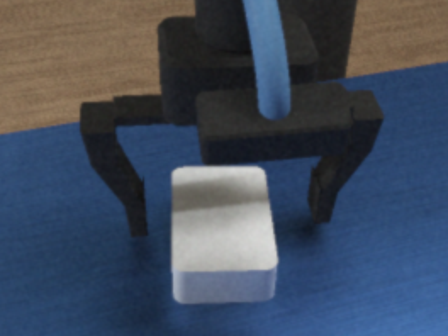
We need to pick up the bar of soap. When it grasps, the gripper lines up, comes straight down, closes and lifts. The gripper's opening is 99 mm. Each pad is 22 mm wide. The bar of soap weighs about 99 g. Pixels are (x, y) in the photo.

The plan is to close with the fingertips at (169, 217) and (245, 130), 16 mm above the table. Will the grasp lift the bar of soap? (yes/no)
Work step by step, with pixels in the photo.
Way in: a finger hits the bar of soap at (172, 207).
Answer: no
